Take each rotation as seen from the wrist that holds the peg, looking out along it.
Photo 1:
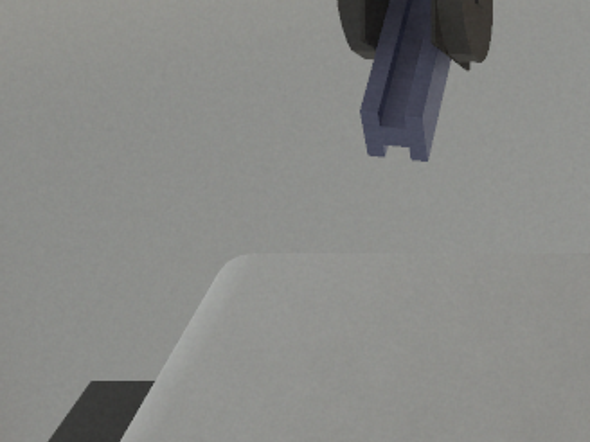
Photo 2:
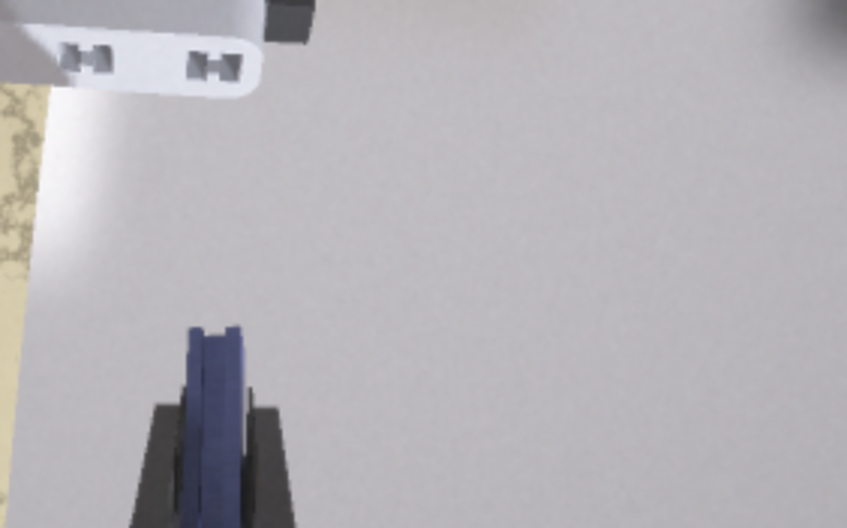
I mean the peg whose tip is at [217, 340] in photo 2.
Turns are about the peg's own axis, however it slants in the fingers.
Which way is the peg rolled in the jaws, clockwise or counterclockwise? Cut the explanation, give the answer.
counterclockwise
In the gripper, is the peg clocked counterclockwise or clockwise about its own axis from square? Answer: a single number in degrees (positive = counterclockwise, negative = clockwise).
+7
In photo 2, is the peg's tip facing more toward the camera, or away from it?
away
